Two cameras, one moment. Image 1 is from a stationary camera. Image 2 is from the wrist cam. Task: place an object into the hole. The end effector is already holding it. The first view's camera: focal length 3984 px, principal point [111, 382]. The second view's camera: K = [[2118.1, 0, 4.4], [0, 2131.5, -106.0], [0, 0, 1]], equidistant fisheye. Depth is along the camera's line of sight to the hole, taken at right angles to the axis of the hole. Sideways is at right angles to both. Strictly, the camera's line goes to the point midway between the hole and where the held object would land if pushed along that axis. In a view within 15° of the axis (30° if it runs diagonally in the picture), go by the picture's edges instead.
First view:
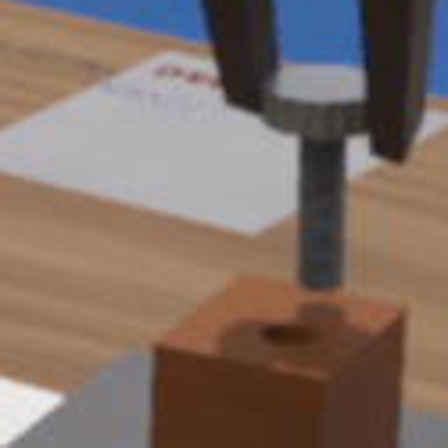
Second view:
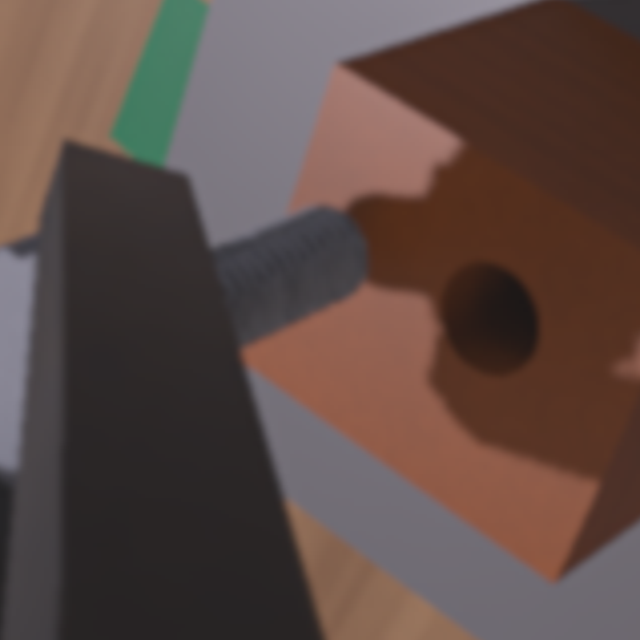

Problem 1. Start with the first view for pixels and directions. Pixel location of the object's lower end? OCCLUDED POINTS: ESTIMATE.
[319, 284]
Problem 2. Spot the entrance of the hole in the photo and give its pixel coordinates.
[288, 334]
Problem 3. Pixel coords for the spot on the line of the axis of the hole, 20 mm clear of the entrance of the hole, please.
[296, 171]
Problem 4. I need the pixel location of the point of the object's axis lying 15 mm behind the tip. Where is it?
[322, 163]
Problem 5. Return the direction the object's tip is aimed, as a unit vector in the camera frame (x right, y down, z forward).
[0.00, 0.93, 0.38]
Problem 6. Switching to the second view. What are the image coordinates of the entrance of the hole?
[489, 319]
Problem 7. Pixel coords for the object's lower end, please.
[331, 250]
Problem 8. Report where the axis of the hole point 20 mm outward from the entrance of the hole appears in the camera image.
[273, 429]
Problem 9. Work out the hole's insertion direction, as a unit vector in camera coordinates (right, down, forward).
[0.71, -0.13, 0.69]
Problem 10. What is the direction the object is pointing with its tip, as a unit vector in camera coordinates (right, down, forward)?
[0.72, -0.16, 0.68]
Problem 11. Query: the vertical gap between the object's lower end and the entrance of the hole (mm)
2.7
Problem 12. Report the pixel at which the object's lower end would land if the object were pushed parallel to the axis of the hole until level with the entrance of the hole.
[358, 239]
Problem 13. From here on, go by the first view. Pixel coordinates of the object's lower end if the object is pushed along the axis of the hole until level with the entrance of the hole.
[318, 306]
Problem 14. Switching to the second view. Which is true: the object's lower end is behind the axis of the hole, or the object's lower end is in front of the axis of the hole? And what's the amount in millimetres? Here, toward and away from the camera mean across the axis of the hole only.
6.5 mm behind
